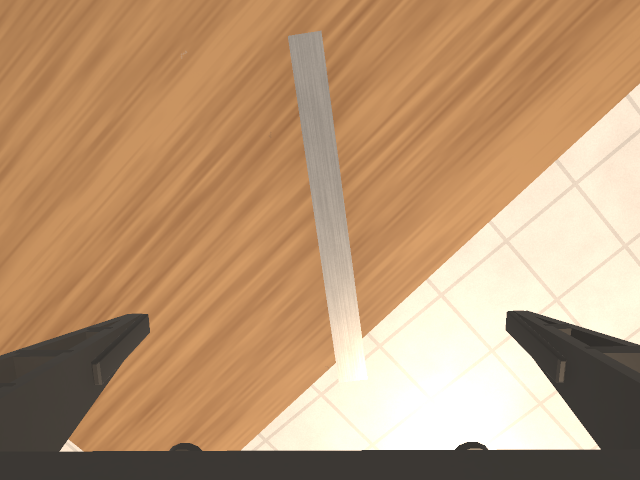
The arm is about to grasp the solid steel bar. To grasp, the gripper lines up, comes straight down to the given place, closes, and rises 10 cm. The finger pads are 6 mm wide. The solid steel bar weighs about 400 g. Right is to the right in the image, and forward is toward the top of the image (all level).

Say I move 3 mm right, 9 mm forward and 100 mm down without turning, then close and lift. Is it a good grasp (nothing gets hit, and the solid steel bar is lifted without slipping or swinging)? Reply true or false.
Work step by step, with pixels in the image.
Open fingertips: (229, 228) and (435, 226)
Their height above the table: 21 mm
Way in: clear.
Between the pads: nothing. They close 3 mm short of it.
Answer: false
